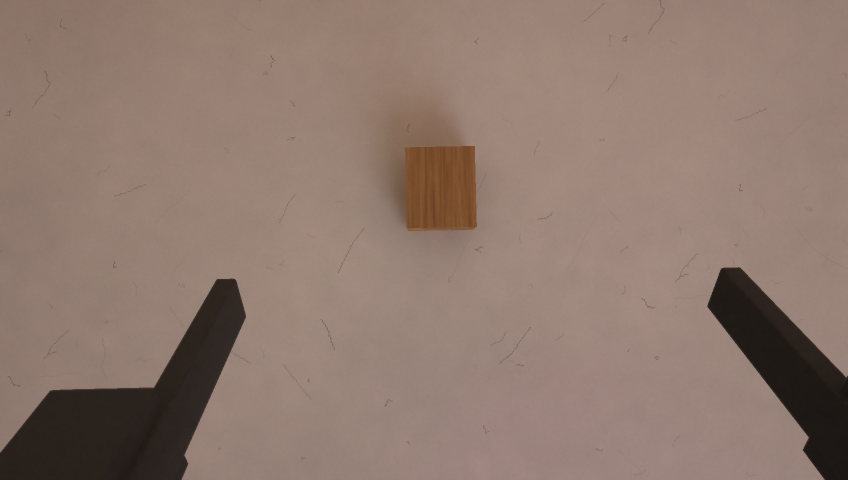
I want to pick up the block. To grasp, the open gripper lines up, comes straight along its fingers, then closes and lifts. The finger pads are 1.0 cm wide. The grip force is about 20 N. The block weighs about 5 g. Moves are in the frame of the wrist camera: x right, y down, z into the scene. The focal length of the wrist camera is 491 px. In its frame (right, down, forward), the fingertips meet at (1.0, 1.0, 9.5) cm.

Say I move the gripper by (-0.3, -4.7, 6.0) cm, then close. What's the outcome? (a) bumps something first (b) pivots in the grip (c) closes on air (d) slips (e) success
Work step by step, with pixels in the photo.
Open fingertips: (302, 126) and (589, 120)
Their height above the table: 1.9 cm
Way in: clear.
Between the pads: nothing. They close 0.4 cm to the side of it.
Answer: c

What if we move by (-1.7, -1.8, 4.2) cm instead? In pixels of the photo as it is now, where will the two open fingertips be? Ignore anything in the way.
(237, 215) and (563, 208)

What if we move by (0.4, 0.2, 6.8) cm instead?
(329, 279) and (602, 272)

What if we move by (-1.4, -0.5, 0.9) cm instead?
(190, 267) and (620, 257)
